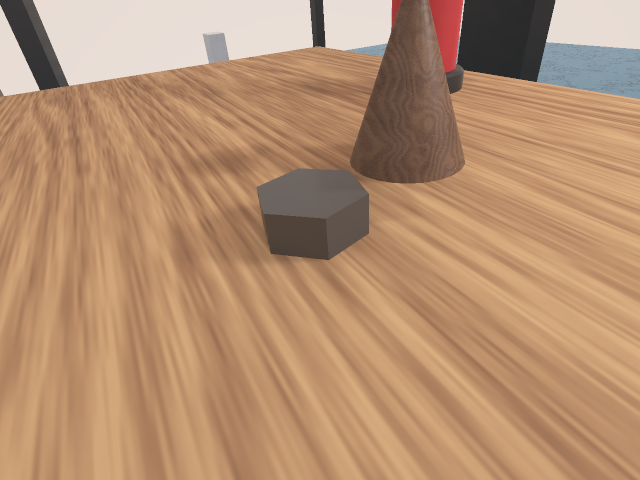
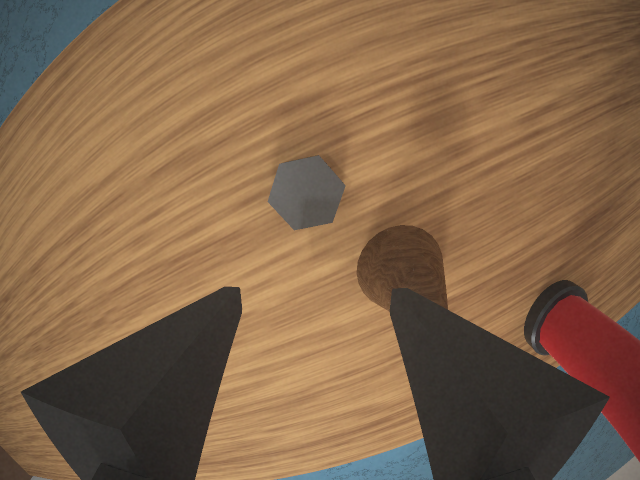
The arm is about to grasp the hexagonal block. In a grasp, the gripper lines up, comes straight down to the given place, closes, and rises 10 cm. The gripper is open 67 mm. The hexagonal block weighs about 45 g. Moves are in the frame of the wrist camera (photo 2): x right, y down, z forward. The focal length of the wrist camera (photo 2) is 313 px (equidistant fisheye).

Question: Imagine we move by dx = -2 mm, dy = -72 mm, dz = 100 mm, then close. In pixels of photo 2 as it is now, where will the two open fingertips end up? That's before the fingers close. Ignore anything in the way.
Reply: (271, 181) and (358, 181)

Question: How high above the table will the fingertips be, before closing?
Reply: 8 mm

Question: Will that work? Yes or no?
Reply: Yes
